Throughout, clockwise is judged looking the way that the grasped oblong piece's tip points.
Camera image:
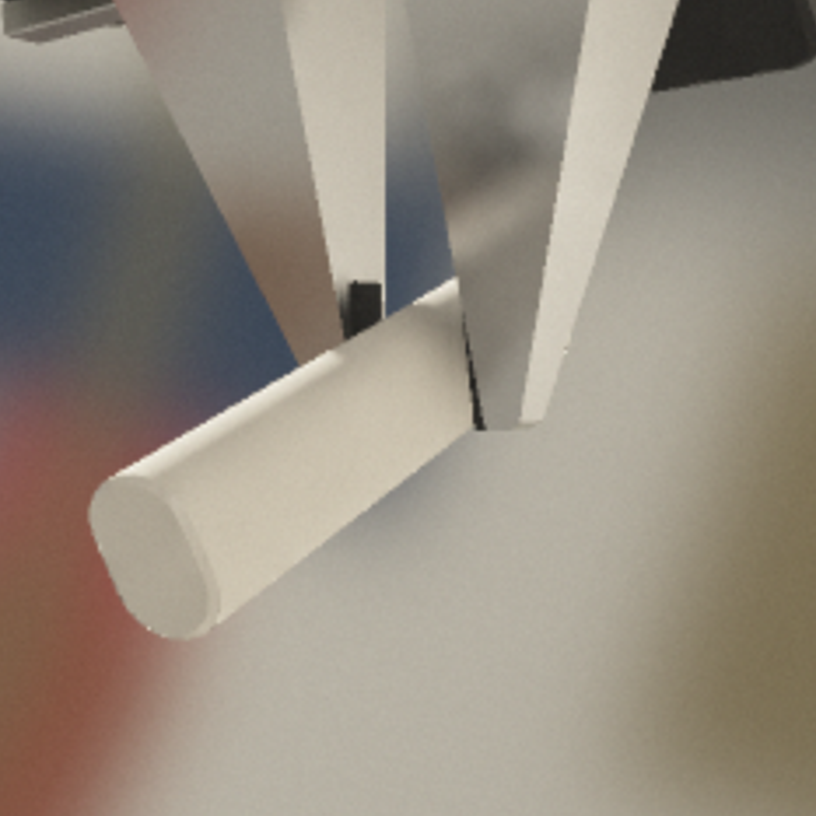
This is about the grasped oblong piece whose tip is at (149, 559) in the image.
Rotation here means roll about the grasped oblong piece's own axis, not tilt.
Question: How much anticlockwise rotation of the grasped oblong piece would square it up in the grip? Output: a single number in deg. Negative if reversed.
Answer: 12.8
